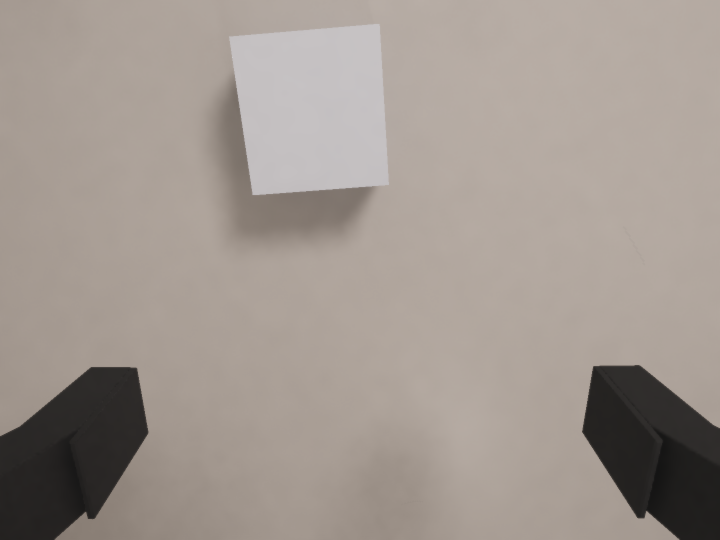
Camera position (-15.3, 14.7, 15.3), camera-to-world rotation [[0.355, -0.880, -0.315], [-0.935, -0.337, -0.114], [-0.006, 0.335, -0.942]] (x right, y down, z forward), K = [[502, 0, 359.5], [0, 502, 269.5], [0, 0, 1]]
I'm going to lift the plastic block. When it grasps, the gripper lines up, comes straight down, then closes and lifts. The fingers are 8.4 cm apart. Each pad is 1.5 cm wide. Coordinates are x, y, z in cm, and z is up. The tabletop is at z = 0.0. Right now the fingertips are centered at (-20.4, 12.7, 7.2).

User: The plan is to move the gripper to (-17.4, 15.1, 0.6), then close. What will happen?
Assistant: It's held firmly, and lifts cleanly.
